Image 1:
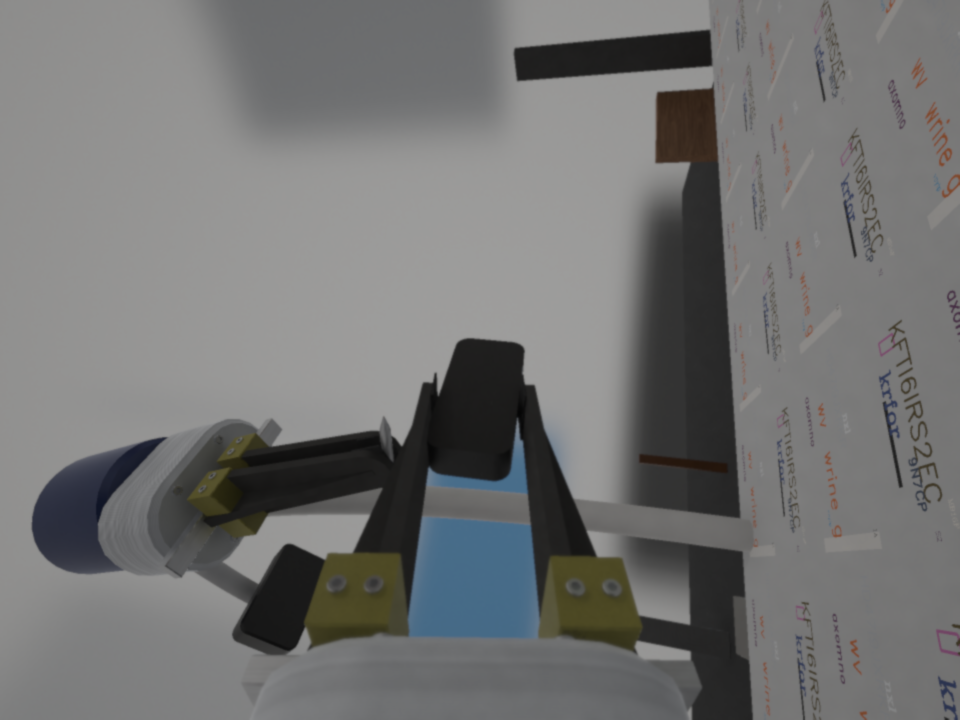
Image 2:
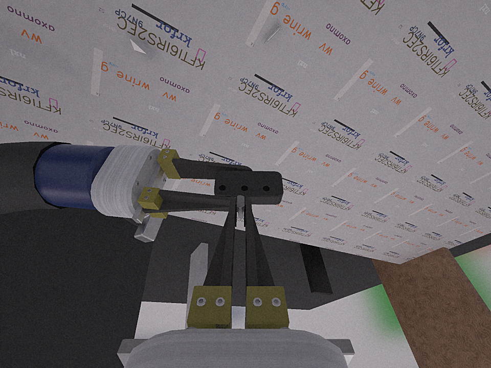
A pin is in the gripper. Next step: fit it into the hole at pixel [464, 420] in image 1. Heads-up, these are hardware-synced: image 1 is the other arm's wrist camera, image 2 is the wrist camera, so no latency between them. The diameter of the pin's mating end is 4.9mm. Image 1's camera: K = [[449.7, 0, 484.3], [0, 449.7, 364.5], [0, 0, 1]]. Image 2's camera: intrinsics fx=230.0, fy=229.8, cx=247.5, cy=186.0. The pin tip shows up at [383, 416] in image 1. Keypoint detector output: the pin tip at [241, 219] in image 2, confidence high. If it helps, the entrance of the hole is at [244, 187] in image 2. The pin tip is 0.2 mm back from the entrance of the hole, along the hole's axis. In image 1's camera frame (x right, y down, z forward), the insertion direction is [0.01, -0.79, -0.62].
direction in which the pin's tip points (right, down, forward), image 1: [0.05, -0.80, -0.59]
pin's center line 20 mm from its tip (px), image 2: [240, 209]
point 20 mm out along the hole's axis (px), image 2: [244, 175]
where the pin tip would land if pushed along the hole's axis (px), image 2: [241, 219]
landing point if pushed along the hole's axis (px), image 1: [383, 416]

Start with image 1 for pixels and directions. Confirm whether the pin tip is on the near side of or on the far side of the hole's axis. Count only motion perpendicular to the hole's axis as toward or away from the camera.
far side

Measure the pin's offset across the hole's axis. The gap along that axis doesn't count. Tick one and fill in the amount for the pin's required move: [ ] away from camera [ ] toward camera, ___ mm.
Toward camera, 8.5 mm

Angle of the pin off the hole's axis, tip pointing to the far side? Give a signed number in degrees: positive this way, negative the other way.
+1

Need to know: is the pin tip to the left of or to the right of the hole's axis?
left

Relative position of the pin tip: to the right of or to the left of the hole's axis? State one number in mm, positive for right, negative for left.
-33.7
